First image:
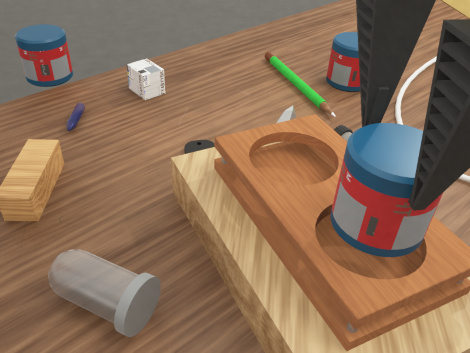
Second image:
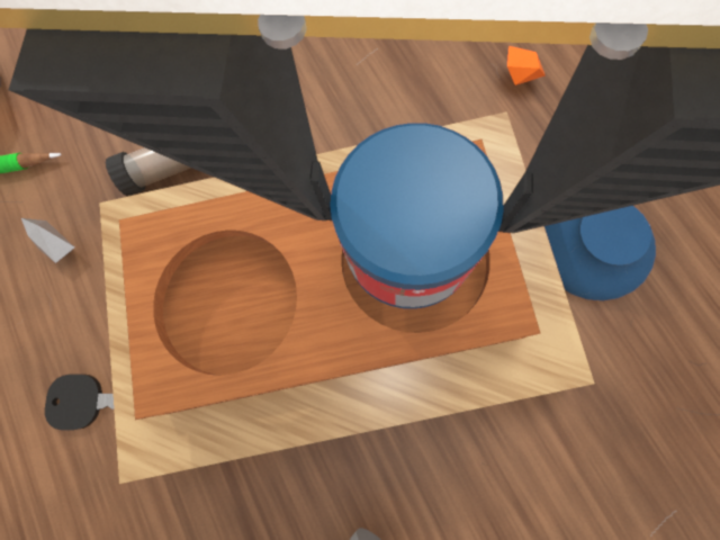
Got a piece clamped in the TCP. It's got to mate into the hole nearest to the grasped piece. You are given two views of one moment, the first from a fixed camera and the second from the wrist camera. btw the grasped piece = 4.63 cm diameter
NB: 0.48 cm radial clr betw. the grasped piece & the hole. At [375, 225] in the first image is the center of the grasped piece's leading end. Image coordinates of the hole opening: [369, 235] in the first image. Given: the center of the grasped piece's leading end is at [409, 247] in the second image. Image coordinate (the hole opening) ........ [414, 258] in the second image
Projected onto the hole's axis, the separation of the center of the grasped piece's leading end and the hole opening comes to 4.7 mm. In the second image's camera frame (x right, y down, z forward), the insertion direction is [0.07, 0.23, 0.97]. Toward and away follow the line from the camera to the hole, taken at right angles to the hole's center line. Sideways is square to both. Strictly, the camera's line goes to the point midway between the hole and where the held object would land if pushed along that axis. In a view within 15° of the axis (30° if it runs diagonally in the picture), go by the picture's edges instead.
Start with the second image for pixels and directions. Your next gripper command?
It's lined up and straight, so guide it straight in.
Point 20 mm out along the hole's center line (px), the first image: [379, 206]
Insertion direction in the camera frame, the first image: [-0.04, 0.78, 0.62]
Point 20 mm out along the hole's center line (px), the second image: [417, 243]
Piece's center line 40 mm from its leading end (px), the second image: [414, 208]
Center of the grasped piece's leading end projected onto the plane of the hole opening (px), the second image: [409, 250]
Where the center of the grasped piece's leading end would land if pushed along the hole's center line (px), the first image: [373, 231]
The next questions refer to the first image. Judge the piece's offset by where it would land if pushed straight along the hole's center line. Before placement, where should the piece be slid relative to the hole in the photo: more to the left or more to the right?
It should be slid more to the left.
